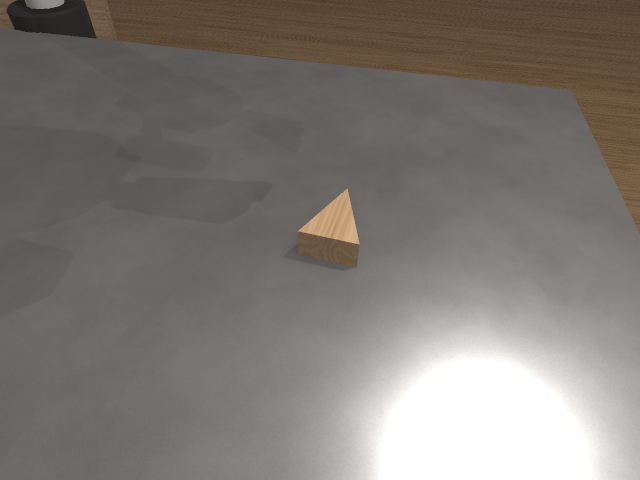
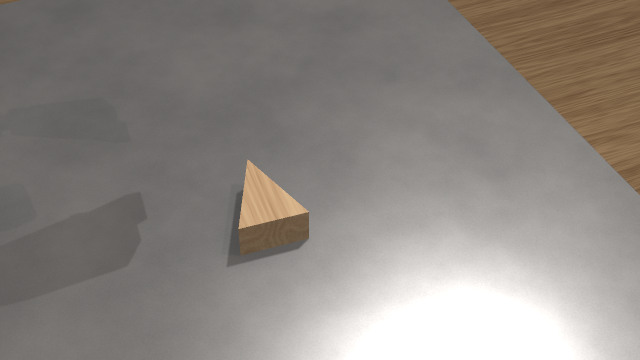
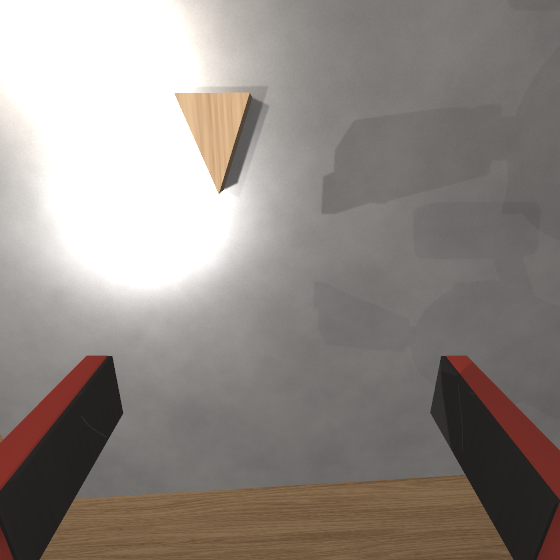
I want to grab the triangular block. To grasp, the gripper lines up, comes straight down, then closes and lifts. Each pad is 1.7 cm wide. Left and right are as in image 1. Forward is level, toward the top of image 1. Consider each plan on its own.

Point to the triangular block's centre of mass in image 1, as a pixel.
(334, 231)

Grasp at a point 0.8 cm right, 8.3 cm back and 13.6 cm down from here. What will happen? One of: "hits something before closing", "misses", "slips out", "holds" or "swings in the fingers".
holds

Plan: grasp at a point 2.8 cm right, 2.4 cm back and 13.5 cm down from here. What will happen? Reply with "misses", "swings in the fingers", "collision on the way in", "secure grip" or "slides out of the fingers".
misses
